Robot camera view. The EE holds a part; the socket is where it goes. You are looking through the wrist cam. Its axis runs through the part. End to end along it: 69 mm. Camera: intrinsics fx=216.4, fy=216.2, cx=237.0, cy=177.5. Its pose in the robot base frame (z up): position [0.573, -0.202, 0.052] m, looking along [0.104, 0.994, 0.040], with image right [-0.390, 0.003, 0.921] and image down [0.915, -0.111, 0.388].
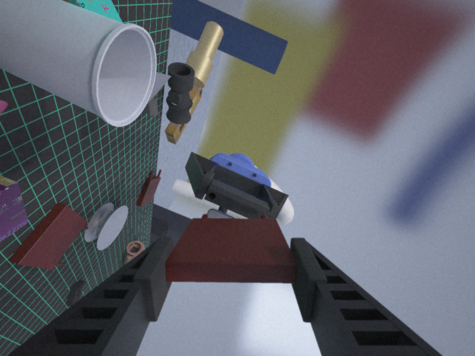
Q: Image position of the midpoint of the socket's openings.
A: [238, 207]

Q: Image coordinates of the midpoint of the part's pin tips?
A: [234, 216]

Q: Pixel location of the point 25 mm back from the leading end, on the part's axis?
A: [233, 230]

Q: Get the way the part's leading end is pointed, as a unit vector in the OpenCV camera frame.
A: [0.01, -0.16, 0.99]

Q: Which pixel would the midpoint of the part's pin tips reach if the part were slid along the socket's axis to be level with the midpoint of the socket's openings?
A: [234, 214]

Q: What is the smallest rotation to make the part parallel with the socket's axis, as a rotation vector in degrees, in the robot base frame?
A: [-1, 0, 0]

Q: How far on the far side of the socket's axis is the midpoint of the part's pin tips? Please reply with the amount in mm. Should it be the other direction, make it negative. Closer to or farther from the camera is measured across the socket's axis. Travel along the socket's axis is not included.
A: 5

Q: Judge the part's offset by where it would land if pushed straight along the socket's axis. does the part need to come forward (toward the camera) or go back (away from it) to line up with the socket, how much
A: forward, 5 mm

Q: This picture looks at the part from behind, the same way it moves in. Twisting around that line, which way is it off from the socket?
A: Counterclockwise.

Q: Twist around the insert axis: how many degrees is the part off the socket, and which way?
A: 24°, counterclockwise

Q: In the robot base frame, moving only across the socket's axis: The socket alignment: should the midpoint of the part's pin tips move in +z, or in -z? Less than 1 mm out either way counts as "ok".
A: ok

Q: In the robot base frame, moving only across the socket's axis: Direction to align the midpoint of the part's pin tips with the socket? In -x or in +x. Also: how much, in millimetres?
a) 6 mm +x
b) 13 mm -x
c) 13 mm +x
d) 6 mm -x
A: d

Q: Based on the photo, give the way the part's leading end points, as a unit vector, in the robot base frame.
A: [-0.05, 1.00, -0.01]

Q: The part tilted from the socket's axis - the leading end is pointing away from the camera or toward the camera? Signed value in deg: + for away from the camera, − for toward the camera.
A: 0

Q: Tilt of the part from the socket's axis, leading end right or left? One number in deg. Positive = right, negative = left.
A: 1

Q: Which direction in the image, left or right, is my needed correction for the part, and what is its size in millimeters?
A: Right, 2 mm

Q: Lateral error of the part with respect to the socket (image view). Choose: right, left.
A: Left

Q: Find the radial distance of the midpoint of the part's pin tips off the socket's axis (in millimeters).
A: 6 mm
